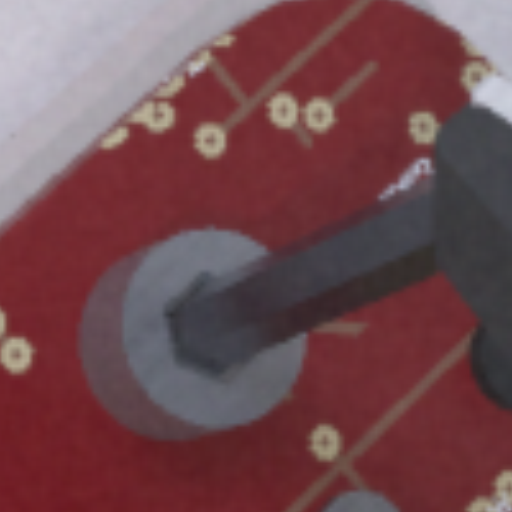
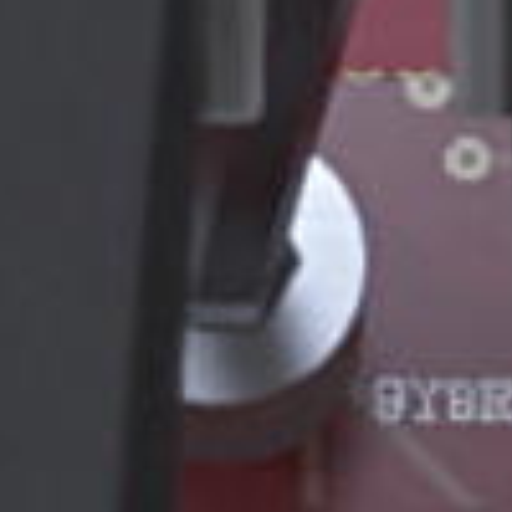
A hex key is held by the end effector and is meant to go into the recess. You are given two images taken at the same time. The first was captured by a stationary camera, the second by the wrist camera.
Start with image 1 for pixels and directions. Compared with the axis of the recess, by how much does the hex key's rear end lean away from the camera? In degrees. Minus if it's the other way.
7
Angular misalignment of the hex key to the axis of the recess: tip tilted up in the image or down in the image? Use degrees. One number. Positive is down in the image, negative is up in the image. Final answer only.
3
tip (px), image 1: (217, 324)
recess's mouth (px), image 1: (214, 327)
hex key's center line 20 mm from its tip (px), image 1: (390, 245)
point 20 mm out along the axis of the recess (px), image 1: (356, 277)
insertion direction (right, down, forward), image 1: [-0.40, 0.25, 0.88]
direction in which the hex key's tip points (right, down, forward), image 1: [-0.48, 0.32, 0.82]
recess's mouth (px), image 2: (221, 259)
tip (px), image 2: (223, 253)
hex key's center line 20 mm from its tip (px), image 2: (277, 38)
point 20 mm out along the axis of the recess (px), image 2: (204, 42)
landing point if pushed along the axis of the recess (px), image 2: (223, 257)
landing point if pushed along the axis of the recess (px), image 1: (214, 325)
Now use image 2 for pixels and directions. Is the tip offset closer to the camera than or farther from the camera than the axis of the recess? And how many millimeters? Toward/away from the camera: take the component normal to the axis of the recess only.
0 mm
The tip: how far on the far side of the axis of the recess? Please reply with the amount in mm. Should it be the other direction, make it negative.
0
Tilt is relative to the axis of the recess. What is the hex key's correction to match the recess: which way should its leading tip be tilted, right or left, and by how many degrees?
Right, 7 degrees
